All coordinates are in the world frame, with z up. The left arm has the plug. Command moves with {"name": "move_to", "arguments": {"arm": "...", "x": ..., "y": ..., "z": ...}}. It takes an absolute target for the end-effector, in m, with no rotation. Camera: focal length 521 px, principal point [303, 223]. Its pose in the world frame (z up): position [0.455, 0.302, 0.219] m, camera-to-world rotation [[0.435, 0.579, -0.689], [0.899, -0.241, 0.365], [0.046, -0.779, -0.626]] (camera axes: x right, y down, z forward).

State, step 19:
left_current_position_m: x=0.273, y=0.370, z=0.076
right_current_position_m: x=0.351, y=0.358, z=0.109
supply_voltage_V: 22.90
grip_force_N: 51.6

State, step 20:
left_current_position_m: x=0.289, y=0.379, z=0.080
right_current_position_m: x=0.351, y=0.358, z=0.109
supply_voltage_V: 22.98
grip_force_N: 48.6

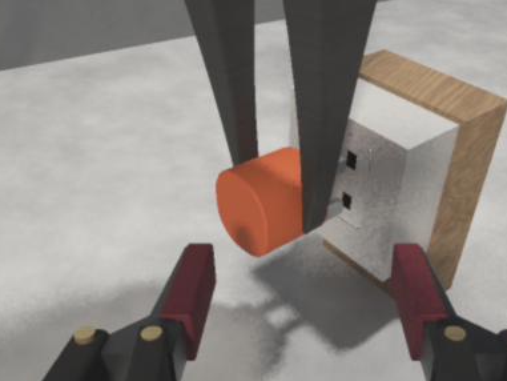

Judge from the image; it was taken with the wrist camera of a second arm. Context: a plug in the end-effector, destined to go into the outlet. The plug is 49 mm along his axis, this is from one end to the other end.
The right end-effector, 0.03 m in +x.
{"name": "move_to", "arguments": {"arm": "right", "x": 0.381, "y": 0.358, "z": 0.109}}
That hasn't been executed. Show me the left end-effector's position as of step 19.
x=0.273, y=0.370, z=0.076
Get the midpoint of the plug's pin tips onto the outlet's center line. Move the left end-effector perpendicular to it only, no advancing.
{"name": "move_to", "arguments": {"arm": "left", "x": 0.289, "y": 0.379, "z": 0.081}}
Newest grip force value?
48.6 N
